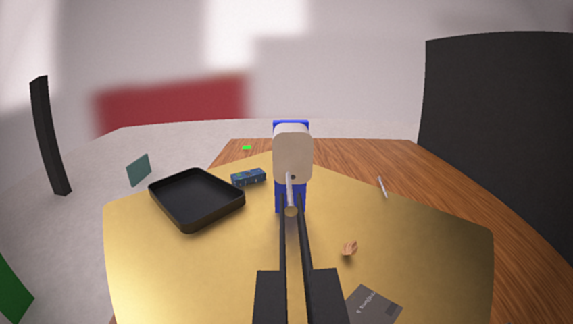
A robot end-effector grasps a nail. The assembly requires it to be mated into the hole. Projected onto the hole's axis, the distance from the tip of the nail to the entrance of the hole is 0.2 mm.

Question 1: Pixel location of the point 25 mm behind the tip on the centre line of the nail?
(288, 181)
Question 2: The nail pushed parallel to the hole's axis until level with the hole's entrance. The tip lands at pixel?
(288, 171)
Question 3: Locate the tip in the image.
(288, 171)
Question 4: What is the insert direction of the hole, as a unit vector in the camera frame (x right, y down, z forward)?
[-0.01, -0.37, 0.93]
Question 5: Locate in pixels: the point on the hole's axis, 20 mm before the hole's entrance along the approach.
(293, 185)
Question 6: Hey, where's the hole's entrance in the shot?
(292, 177)
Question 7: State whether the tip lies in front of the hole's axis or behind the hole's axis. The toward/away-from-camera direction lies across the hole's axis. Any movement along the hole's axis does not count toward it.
in front
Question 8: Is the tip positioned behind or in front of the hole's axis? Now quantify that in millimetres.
8 mm in front
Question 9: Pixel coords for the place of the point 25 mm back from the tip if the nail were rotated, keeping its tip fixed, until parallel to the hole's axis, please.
(288, 181)
